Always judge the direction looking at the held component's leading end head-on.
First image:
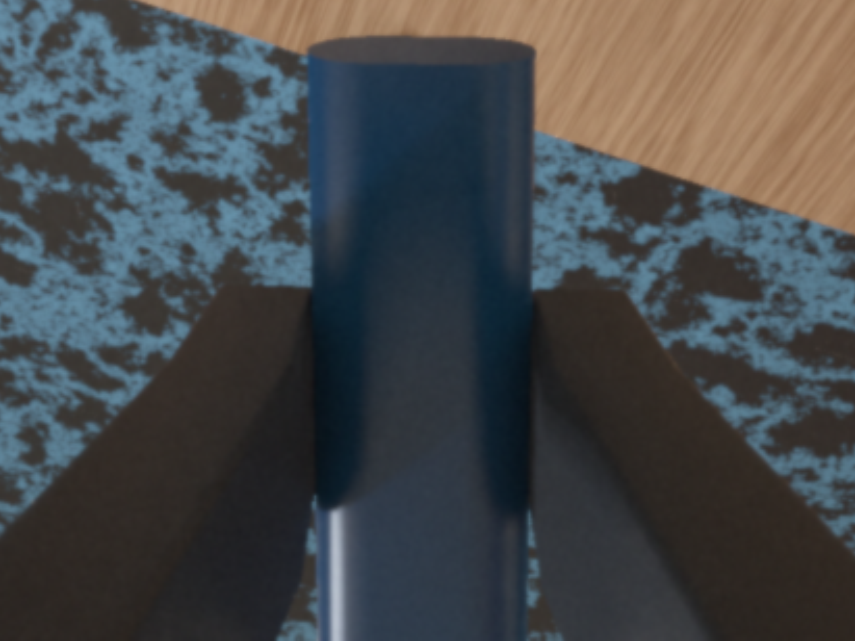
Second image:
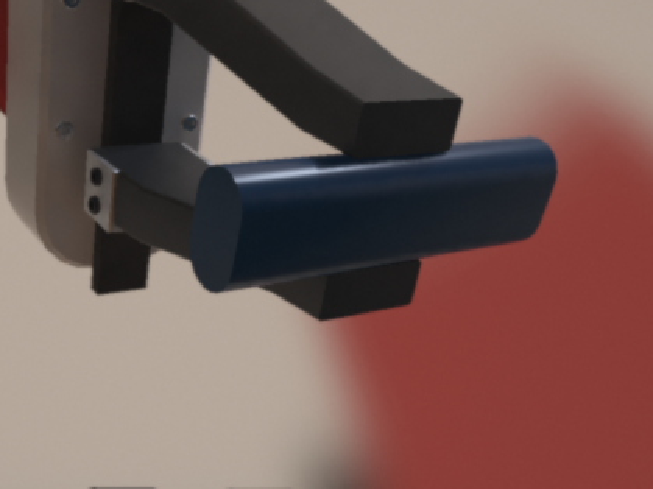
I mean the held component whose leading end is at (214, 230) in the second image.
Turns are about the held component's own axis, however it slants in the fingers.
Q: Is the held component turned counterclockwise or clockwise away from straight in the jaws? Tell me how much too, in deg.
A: 2.9 degrees clockwise
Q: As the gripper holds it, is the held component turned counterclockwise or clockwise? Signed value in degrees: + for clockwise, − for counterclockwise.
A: 2.9
